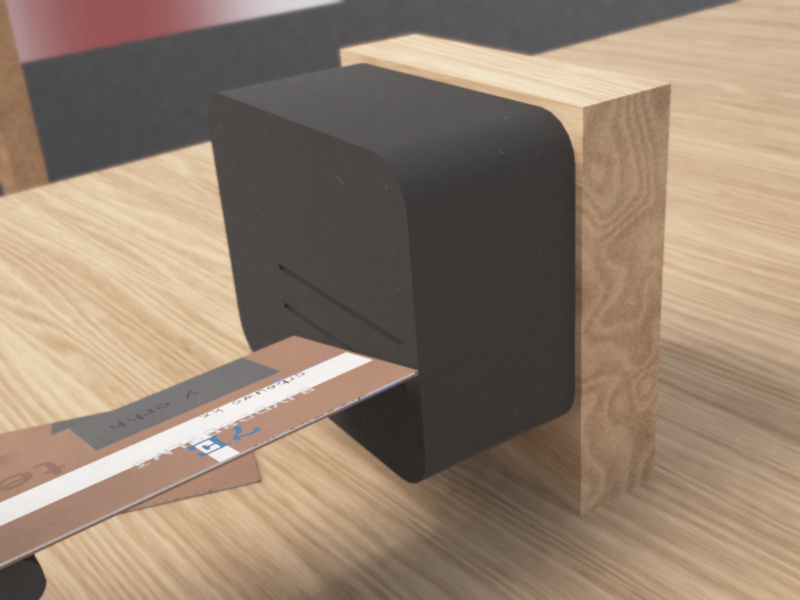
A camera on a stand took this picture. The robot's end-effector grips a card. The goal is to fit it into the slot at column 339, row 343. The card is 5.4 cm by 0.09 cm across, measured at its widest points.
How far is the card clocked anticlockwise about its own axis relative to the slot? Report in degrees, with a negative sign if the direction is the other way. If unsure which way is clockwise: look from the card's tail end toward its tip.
13

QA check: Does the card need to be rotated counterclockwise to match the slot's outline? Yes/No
No

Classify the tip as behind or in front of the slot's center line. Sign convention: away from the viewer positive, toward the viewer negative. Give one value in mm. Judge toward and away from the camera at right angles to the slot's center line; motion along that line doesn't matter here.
-12.9

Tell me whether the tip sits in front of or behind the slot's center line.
In front

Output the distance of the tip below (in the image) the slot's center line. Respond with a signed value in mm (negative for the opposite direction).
2.9

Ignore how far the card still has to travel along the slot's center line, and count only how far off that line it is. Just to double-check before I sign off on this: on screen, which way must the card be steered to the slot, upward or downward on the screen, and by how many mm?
Upward, 2.9 mm

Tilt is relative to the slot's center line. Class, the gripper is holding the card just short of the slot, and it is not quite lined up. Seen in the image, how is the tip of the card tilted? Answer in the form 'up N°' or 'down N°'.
up 3°

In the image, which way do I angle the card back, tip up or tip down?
Tip down
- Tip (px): (350, 352)
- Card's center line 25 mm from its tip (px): (248, 397)
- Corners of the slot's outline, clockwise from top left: (285, 302), (403, 384), (404, 391), (286, 308)
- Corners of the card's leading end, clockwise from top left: (297, 336), (414, 368), (415, 373), (298, 339)
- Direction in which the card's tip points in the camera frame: [0.81, -0.34, 0.47]

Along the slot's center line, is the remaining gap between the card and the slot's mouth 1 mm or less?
No
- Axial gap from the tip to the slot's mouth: 4.2 mm
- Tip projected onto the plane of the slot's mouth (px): (366, 346)
